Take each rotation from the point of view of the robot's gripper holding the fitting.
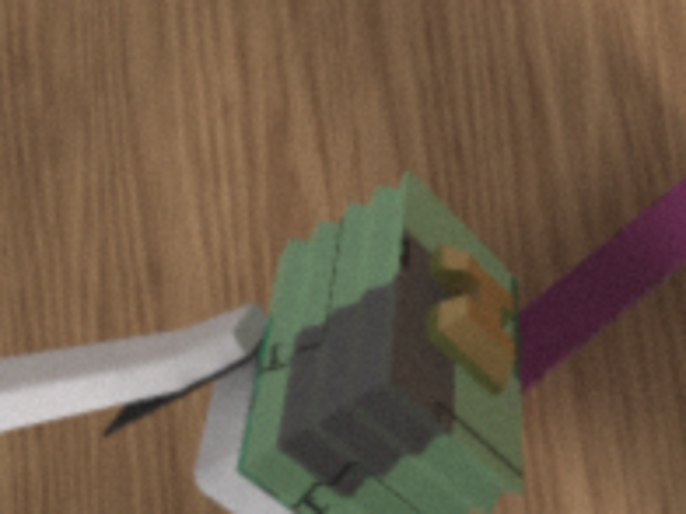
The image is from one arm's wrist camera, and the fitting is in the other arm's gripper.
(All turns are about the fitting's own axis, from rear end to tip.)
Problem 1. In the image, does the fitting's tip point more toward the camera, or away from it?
toward
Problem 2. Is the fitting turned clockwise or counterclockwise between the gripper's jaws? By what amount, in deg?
18.9° clockwise
